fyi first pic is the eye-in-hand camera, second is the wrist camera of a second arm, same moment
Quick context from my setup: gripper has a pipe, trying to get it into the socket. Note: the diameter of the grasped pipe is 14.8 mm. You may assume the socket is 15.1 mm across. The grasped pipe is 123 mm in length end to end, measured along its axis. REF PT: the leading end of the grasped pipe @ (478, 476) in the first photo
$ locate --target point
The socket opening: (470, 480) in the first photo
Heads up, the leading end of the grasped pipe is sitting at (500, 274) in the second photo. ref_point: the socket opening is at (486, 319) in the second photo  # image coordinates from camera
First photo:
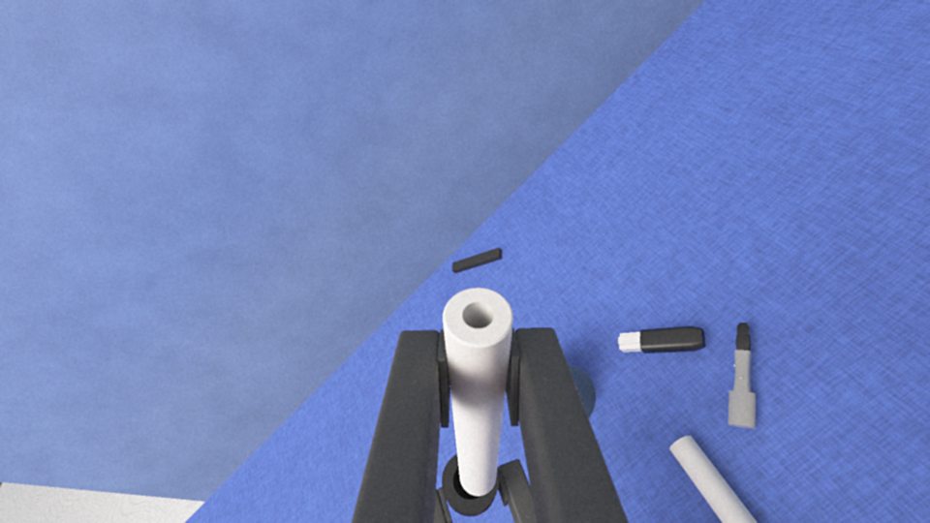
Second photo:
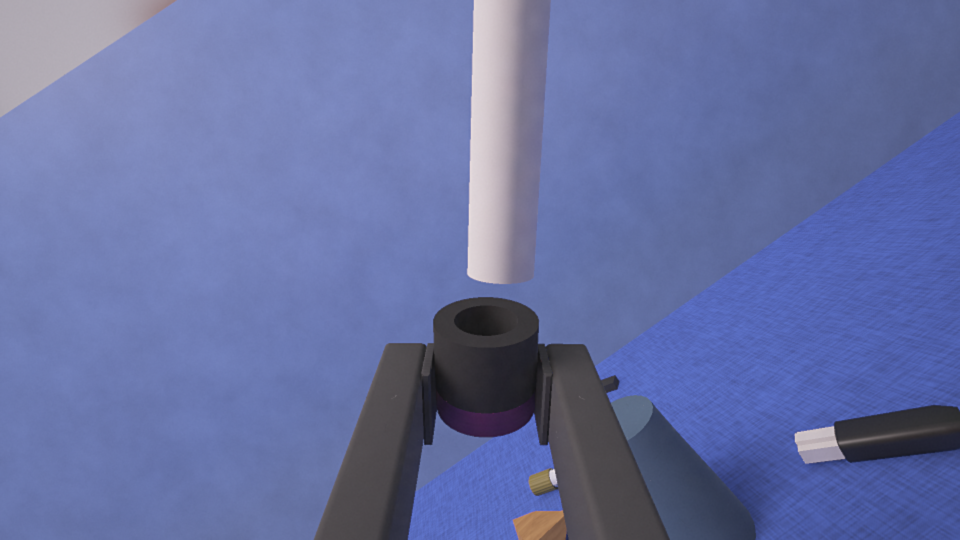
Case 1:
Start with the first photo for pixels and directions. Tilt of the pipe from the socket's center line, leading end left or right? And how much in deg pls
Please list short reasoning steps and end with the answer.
Leading end at (478, 476)
50 mm back along its center line: (478, 434)
If it were straight, that would be at (479, 453)
The difference has a component of 1.3 px left
At about 3.07 px/mm, that's 1.3 / 3.07 = 0.4 mm
Its tail end leans asin(0.4 / 50) = 0° that way
Answer: 0°

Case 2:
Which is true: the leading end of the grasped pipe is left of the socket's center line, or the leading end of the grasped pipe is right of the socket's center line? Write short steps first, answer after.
Leading end at (478, 476), socket at (470, 480)
Gap along the axis ≈ 12.0 mm
Pushed straight in, it lands at (477, 480)
Its miss has a component of 7.8 px right
Scale that way ≈ 2.3 px/mm
Offset = 7.8 / 2.3 = 3.4 mm
Answer: Right

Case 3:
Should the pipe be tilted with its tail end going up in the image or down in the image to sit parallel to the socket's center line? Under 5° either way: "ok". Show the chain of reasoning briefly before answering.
Leading end at (478, 476)
50 mm back along its center line: (478, 434)
If it were straight, that would be at (479, 453)
The difference has a component of 19.8 px up in the image
At about 3.22 px/mm, that's 19.8 / 3.22 = 6.1 mm
Its tail end leans asin(6.1 / 50) = 7° that way, so its leading end points down in the image
Answer: Down

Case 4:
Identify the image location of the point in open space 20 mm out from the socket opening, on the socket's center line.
(469, 473)

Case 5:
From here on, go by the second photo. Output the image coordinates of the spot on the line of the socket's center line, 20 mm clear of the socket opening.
(486, 238)

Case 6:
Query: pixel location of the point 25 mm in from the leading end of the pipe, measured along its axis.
(505, 159)

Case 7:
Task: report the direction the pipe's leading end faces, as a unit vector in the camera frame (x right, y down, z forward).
[-0.03, 0.96, 0.27]

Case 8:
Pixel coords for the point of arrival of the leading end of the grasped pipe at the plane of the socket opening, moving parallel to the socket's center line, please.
(499, 321)
